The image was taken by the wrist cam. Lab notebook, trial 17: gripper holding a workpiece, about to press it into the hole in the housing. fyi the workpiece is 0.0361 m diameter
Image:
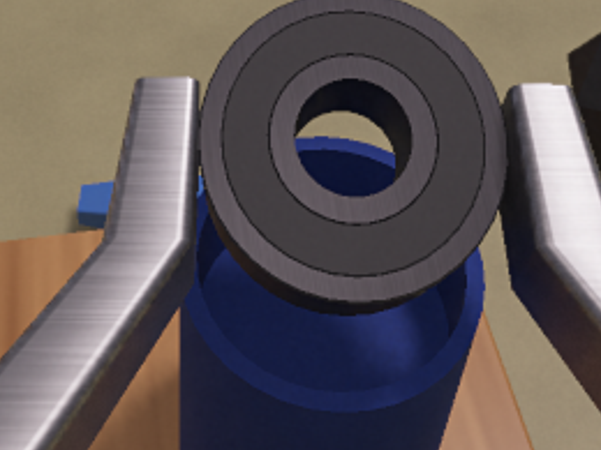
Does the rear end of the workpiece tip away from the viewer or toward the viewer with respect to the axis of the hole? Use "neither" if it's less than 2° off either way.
toward
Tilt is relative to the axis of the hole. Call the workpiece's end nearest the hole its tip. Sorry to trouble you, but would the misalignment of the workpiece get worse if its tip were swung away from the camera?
Yes
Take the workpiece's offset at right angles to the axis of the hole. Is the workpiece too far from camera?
Yes
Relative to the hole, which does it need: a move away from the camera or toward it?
toward
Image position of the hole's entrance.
(331, 258)
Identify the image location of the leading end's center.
(342, 164)
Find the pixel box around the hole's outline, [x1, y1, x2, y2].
[196, 149, 466, 391]
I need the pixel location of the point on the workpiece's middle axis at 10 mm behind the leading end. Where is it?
(349, 147)
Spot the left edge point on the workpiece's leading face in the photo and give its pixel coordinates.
(205, 138)
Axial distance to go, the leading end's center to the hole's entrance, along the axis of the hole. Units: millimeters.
16.2 mm
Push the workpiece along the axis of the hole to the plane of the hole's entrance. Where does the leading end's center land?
(331, 238)
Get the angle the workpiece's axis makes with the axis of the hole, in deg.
26
